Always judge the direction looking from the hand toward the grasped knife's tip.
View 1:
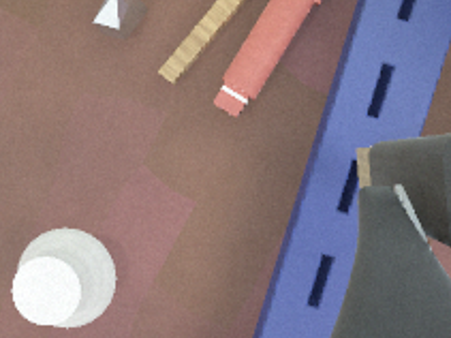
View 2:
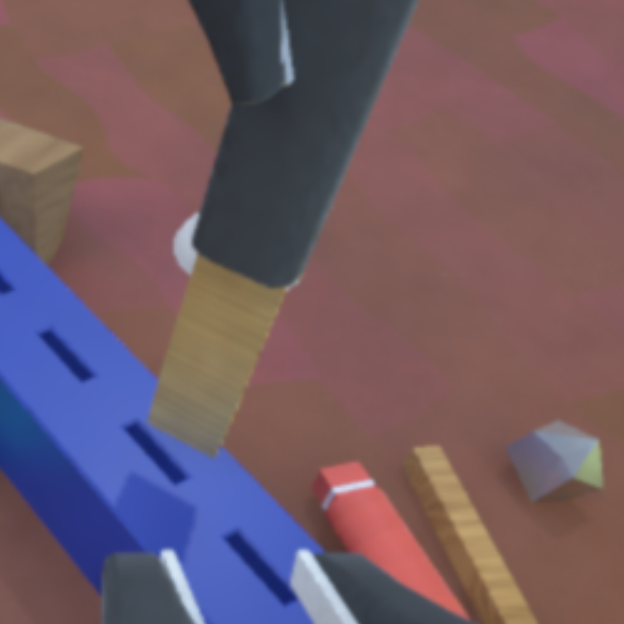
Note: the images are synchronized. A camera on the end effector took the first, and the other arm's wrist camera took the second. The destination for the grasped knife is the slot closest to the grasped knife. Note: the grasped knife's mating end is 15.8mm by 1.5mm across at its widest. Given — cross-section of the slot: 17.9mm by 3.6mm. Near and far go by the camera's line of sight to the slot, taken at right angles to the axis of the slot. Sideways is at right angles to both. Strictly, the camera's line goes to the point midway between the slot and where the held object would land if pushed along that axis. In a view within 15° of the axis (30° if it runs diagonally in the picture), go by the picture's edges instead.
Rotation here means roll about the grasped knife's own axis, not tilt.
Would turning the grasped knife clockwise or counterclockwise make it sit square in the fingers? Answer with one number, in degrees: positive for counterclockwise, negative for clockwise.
-6
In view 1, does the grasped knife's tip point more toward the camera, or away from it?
away
